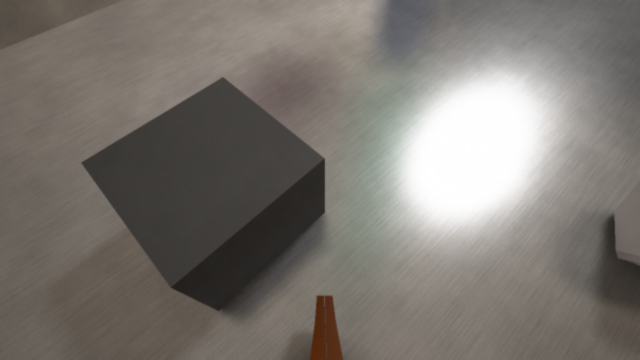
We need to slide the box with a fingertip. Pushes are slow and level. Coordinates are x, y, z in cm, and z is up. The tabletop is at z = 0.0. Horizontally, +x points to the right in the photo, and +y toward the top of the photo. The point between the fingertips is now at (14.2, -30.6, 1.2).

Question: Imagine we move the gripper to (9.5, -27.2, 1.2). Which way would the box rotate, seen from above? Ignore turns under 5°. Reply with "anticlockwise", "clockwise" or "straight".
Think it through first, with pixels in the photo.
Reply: The push goes from (324, 305) to (227, 230).
In the photo, it goes mostly left.
The center of mass is at (220, 191). Projected to the push's height, it's at (228, 203).
The push's line passes below the center of mass.
Pushing left, below the center of mass, turns it clockwise.
Answer: clockwise
